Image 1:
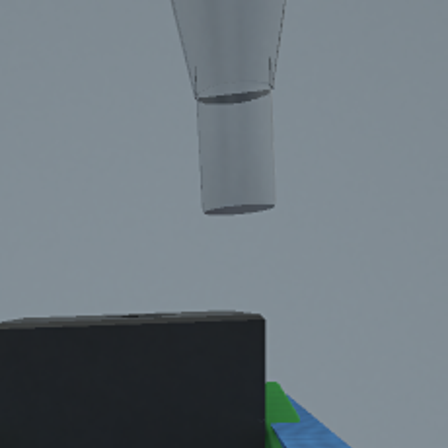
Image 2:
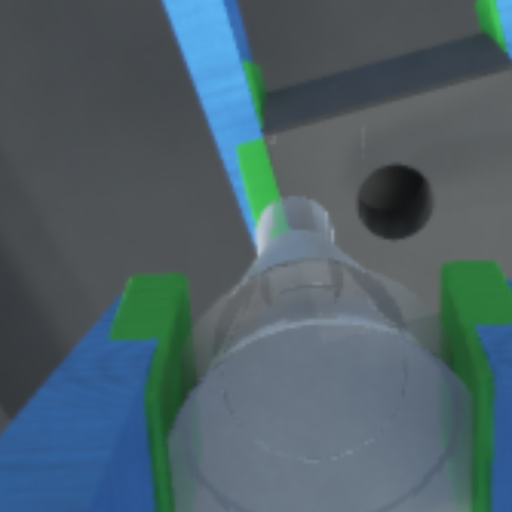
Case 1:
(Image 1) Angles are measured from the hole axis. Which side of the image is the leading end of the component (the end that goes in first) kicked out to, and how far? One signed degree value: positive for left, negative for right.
-2°

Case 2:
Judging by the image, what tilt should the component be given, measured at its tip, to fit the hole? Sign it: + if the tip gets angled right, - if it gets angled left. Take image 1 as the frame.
-2°

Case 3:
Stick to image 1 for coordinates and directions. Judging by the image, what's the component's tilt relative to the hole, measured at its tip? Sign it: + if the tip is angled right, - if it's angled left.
2°

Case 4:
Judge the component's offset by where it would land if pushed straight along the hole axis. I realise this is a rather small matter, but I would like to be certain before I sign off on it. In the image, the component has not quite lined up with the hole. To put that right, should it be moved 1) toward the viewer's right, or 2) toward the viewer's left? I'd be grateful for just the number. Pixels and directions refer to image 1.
2

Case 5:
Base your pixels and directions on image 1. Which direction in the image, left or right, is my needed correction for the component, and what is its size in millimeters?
Left, 11.9 mm

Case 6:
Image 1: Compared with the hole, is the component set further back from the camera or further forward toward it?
Further forward

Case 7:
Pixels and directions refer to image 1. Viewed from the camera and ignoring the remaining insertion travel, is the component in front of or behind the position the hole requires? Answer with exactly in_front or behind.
in_front

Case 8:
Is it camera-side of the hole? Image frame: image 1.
Yes.
